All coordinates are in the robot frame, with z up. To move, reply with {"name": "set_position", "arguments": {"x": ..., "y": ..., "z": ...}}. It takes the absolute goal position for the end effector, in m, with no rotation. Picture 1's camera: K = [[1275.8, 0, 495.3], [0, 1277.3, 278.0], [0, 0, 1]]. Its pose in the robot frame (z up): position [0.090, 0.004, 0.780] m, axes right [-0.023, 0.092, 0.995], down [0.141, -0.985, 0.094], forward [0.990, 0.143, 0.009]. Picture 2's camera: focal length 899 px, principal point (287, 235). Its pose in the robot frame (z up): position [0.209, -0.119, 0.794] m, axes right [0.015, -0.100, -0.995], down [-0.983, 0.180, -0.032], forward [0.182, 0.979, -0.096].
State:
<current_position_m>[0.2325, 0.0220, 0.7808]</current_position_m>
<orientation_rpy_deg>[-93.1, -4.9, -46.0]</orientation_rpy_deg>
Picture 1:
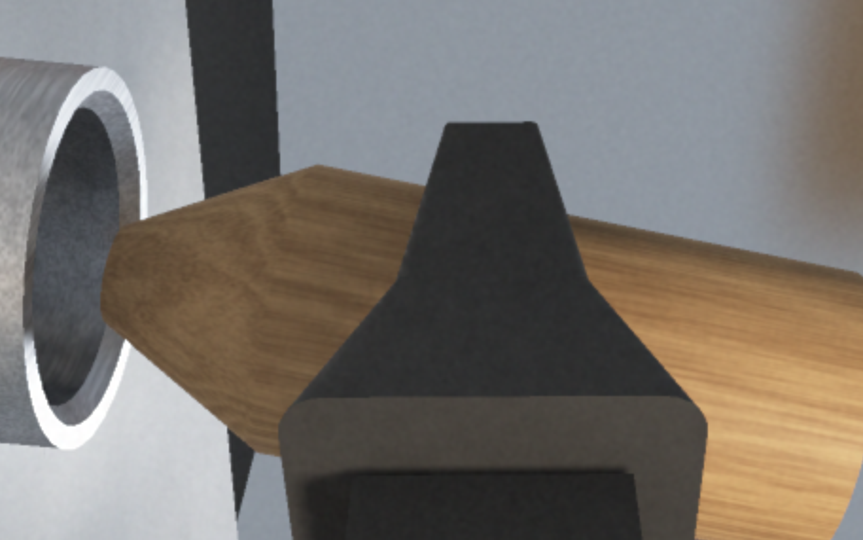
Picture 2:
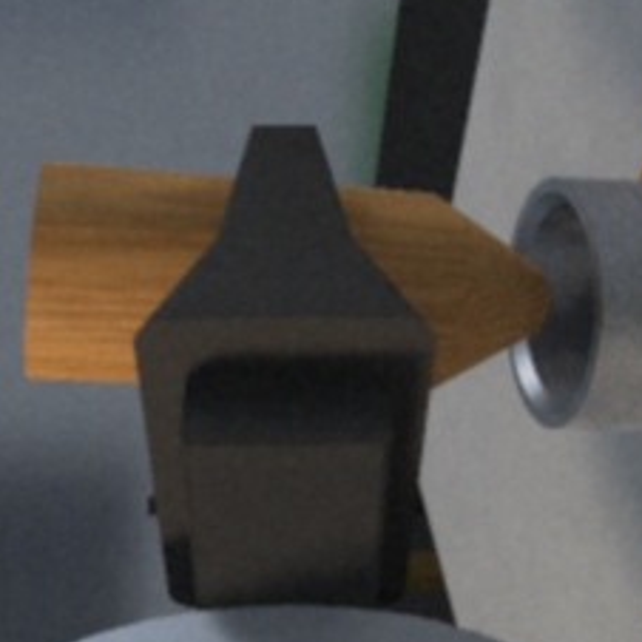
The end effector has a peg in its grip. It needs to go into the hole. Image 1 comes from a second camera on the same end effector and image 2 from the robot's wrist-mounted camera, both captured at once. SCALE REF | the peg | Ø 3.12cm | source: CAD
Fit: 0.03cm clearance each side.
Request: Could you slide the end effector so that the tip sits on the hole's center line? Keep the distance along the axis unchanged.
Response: {"name": "set_position", "arguments": {"x": 0.2324, "y": 0.0234, "z": 0.7808}}
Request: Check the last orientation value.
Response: [-93.1, -4.9, -46.0]
